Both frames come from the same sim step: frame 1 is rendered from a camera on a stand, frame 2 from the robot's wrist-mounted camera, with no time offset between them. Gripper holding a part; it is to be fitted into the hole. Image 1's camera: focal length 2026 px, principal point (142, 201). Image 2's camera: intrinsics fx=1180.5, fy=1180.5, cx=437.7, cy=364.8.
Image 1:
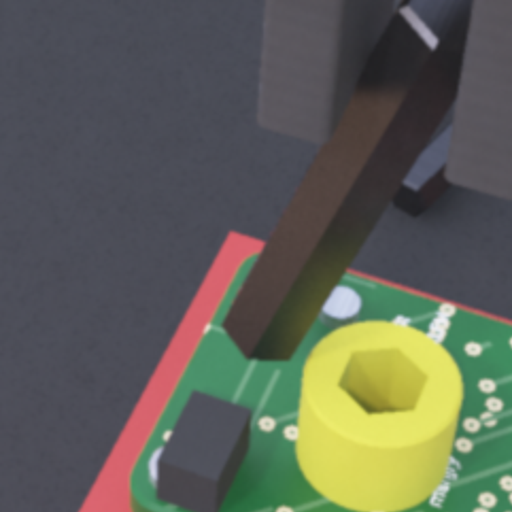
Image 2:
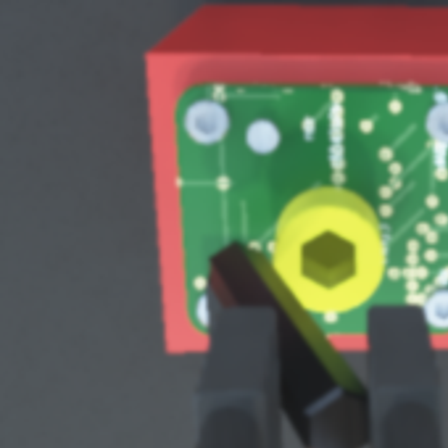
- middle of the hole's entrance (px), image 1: (383, 380)
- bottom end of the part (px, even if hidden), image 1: (261, 329)
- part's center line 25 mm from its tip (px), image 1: (332, 209)
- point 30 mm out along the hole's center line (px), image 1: (411, 197)
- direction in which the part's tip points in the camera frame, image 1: [-0.25, 0.55, 0.80]
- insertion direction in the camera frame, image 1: [-0.01, 0.68, 0.73]
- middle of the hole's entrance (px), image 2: (328, 260)
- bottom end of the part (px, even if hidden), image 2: (236, 268)
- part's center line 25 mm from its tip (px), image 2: (274, 325)
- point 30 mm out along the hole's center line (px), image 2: (328, 322)
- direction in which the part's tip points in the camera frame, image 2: [-0.36, -0.39, 0.85]
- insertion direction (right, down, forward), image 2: [-0.08, -0.37, 0.93]
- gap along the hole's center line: 2.5 mm
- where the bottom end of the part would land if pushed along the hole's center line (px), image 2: (237, 264)
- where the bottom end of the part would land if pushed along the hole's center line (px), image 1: (260, 343)
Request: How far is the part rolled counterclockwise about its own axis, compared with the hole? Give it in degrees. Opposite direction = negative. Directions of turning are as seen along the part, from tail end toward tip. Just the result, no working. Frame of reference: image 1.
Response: 1
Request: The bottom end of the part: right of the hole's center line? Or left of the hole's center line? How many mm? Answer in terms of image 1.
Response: 14.2 mm left
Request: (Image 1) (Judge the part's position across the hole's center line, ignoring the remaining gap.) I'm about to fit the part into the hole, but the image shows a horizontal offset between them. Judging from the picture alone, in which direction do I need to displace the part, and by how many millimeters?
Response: Right, 14.2 mm.
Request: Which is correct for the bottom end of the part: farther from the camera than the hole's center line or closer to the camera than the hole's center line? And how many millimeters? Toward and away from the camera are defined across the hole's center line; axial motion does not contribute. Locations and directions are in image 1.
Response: 3.1 mm farther
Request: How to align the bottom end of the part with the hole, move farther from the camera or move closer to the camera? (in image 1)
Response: closer
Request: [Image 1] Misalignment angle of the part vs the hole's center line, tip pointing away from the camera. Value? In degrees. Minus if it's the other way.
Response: 6
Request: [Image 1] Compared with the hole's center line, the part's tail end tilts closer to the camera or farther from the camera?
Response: closer
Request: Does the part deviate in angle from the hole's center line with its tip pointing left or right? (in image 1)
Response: left
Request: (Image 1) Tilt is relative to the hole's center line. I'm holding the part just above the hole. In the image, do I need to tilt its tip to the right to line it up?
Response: Yes
